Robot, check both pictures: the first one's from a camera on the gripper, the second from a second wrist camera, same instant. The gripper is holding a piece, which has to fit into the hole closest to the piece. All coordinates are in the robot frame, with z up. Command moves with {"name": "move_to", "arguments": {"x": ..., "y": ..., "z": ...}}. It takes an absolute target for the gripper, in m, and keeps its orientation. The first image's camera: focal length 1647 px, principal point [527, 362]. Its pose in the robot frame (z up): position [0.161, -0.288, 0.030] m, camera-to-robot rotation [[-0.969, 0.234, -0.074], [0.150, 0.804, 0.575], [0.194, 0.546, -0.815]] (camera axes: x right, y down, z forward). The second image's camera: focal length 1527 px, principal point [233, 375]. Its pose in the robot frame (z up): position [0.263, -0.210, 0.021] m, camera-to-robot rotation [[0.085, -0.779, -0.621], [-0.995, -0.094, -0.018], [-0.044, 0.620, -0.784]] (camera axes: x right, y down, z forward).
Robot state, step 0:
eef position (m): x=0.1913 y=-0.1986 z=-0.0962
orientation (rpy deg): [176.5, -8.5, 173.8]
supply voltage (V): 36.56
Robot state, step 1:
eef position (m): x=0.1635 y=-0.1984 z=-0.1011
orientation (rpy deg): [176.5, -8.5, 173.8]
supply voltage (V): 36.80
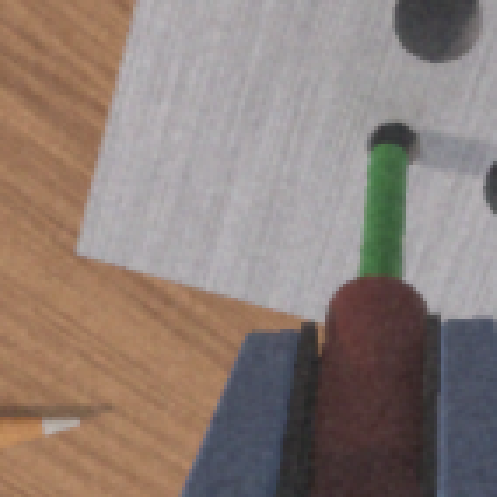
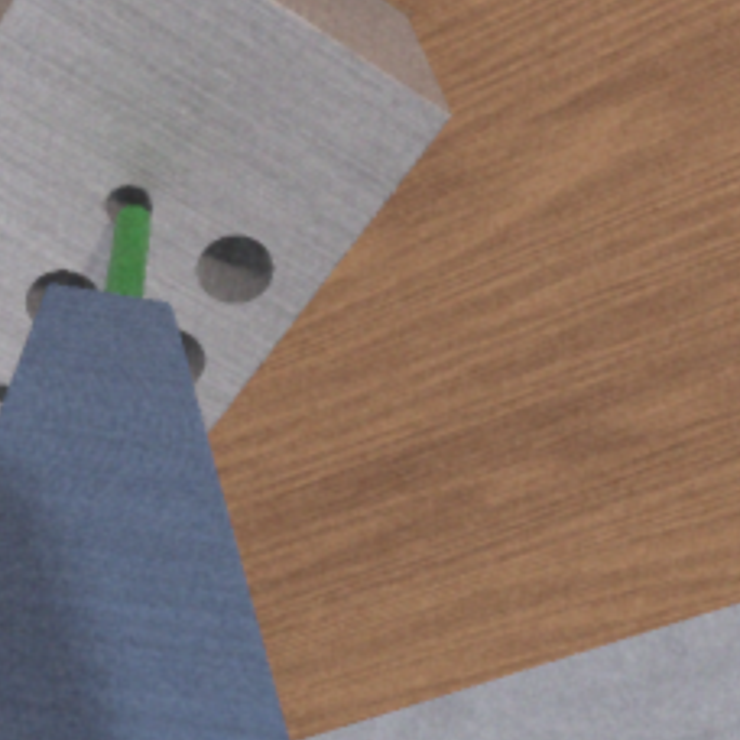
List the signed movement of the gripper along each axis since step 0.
x=-0.0278 y=0.0002 z=-0.0049

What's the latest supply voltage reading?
36.80 V
